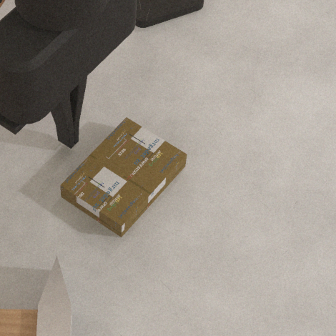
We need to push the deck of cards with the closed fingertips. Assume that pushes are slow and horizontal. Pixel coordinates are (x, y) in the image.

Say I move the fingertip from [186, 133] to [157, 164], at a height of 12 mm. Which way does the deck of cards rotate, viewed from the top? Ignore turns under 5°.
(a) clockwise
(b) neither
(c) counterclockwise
a
